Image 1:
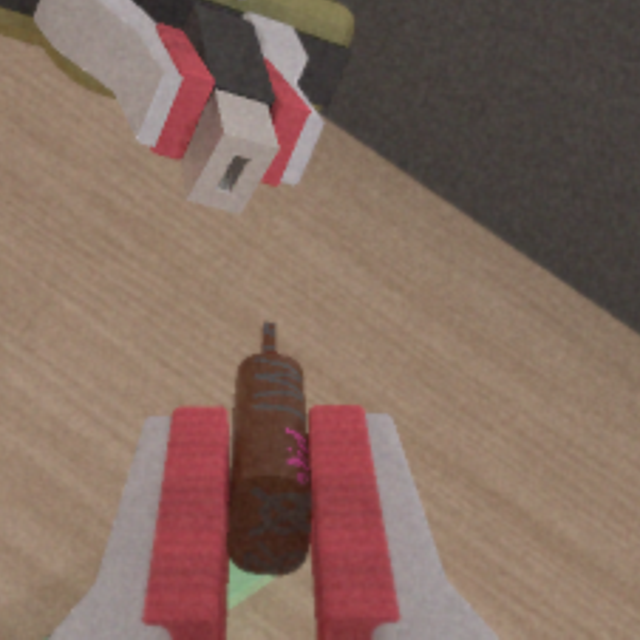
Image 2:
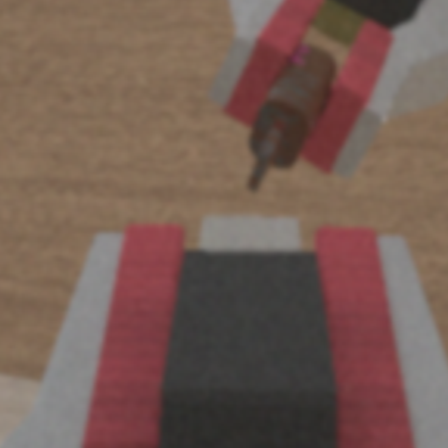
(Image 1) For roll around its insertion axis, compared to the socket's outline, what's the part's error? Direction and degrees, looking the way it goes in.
Counterclockwise 20°
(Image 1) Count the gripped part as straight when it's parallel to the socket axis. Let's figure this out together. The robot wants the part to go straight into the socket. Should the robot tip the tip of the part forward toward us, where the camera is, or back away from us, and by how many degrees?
Forward toward us, 20 degrees.
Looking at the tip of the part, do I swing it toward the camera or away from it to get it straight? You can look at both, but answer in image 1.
Toward
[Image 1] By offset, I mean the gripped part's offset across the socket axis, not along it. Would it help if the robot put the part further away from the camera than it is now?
Yes
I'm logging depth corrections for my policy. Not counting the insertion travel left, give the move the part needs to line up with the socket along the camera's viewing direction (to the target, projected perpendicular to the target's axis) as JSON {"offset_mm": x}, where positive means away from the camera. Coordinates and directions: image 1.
{"offset_mm": 2}
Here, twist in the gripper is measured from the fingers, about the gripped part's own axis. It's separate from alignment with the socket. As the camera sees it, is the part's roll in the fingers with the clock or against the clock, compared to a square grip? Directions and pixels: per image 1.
with the clock
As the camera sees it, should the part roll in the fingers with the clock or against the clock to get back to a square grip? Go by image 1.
against the clock
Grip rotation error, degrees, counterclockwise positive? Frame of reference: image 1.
-6°
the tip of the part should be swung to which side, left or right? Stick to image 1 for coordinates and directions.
left
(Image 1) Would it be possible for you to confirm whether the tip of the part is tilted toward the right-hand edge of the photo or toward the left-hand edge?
It is tilted toward the right-hand edge.
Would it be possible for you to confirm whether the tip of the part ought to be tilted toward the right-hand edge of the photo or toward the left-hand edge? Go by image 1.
It ought to be tilted toward the left-hand edge.
